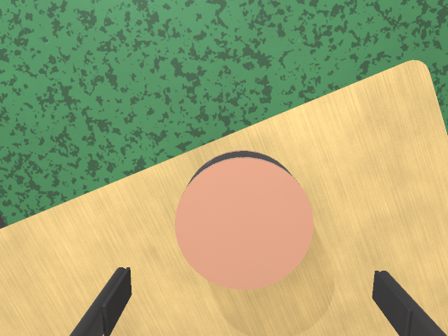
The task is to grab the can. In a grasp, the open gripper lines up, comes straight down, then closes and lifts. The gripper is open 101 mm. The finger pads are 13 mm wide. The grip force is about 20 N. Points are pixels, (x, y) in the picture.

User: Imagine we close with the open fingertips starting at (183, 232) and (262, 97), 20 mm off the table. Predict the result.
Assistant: A finger hits the can on the way in.
